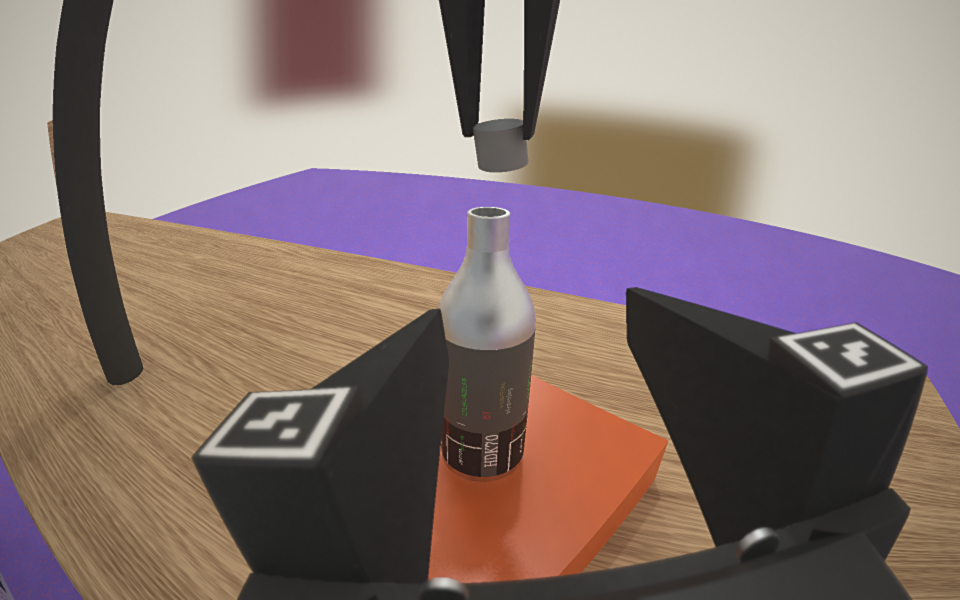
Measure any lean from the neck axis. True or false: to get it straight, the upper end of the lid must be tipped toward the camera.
False
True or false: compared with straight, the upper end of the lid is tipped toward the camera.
True
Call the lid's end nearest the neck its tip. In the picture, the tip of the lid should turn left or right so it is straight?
left
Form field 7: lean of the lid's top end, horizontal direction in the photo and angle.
Left, 8°
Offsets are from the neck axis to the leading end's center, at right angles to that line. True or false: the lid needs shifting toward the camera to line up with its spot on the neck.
True
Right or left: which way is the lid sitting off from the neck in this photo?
right
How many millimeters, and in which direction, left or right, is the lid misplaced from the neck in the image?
6 mm, right
